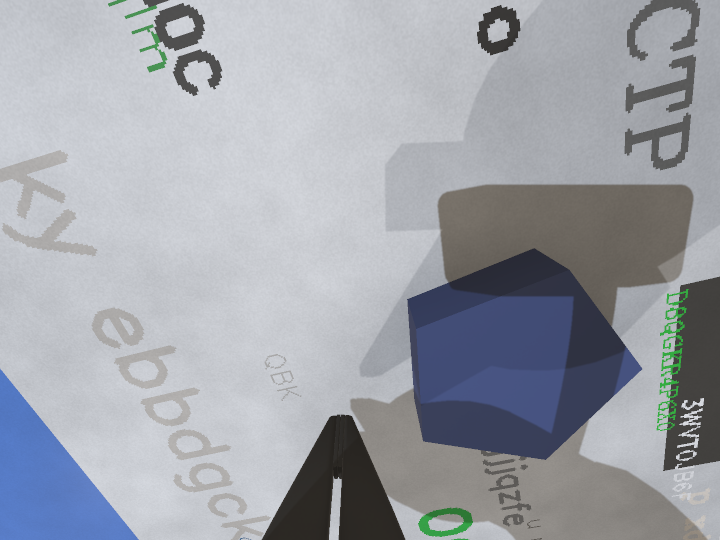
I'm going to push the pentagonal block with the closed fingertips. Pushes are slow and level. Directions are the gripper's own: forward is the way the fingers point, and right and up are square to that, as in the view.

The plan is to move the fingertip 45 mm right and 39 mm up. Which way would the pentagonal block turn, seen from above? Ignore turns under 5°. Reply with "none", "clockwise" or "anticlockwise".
clockwise
